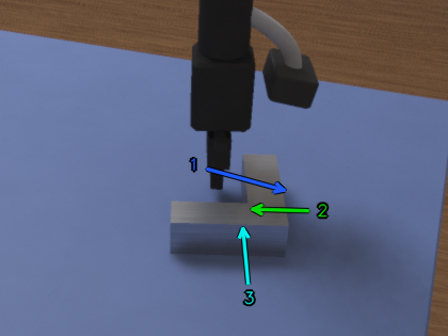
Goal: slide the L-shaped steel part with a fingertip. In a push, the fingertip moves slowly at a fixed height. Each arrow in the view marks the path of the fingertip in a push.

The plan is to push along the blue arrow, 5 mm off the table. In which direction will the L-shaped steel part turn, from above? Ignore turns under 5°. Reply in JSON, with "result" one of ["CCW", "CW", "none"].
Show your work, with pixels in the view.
The push goes from (207, 169) to (283, 190).
In the view, it goes mostly right.
The center of mass is at (243, 211). Projected to the push's height, it's at (242, 221).
The push's line passes above the center of mass.
Pushing right, above the center of mass, turns it clockwise.
Answer: {"result": "CW"}
